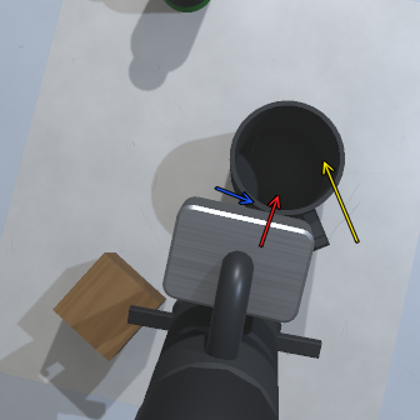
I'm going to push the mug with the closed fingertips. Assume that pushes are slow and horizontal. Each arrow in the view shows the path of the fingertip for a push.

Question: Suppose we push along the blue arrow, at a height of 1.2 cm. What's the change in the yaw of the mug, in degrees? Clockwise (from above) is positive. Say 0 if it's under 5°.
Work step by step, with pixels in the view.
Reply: The push goes from (216, 188) to (251, 201).
In the view, it goes mostly right.
The center of mass is at (285, 173). Projected to the push's height, it's at (282, 177).
The push's line passes below the center of mass.
Pushing right, below the center of mass, turns it counterclockwise.
Answer: -19
